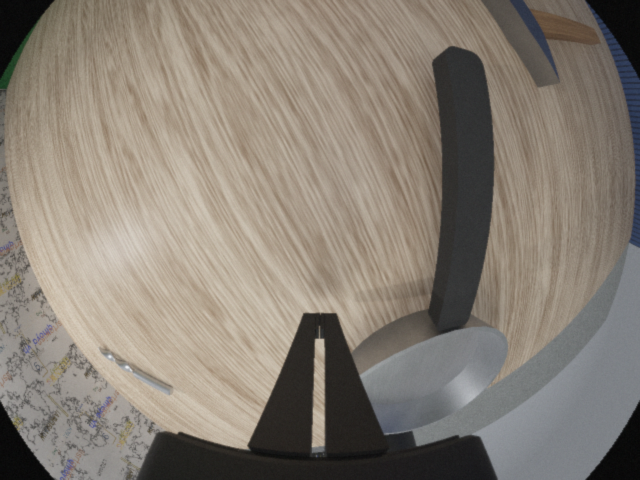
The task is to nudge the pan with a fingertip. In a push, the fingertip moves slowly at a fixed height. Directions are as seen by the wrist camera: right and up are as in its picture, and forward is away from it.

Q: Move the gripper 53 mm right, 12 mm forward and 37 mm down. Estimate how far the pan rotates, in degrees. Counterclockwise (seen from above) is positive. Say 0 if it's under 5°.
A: 0
